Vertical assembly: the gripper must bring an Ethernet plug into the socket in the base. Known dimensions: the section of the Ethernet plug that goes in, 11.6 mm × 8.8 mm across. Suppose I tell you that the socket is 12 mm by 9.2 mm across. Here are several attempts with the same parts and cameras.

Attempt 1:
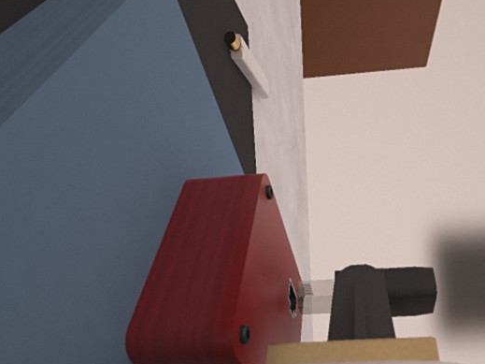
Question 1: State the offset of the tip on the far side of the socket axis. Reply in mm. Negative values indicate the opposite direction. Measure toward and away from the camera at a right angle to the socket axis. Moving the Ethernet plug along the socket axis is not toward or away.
0.0
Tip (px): (300, 297)

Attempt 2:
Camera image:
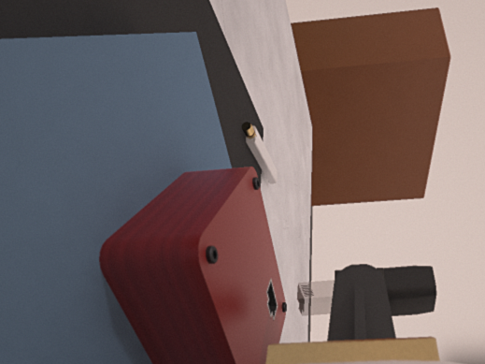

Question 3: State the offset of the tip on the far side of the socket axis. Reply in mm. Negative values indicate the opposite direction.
-2.2
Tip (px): (300, 299)

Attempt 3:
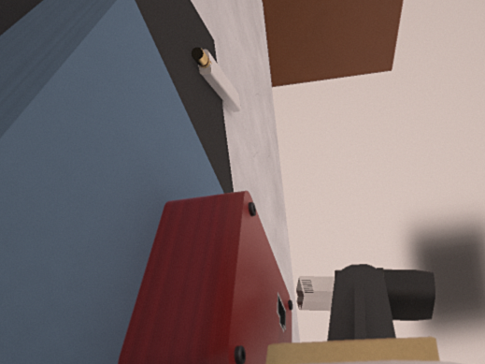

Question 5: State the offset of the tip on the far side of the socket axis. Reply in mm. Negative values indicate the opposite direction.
0.9
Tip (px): (300, 293)

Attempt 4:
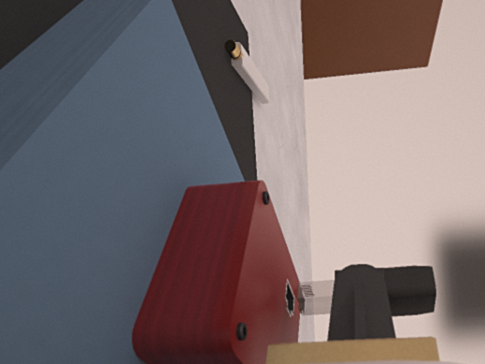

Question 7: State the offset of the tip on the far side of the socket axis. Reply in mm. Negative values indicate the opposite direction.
-4.9
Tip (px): (301, 298)

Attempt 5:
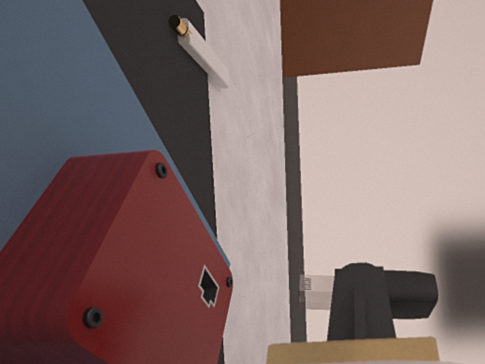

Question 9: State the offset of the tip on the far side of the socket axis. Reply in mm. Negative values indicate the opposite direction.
5.0
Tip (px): (299, 291)

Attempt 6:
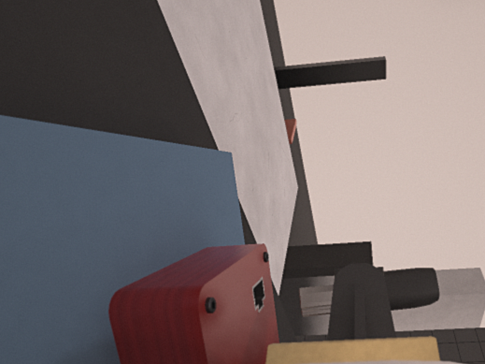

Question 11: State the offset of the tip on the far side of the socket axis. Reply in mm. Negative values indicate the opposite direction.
-4.9
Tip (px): (300, 300)

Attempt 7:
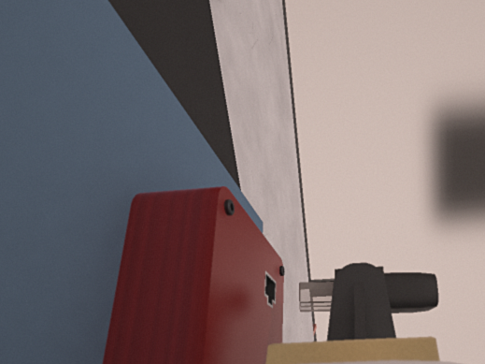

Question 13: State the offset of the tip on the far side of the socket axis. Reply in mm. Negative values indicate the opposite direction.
-0.8
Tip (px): (299, 295)

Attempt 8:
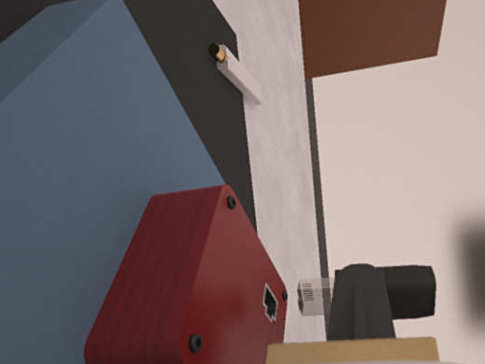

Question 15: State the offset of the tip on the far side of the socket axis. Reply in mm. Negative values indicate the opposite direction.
-1.9
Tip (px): (300, 297)
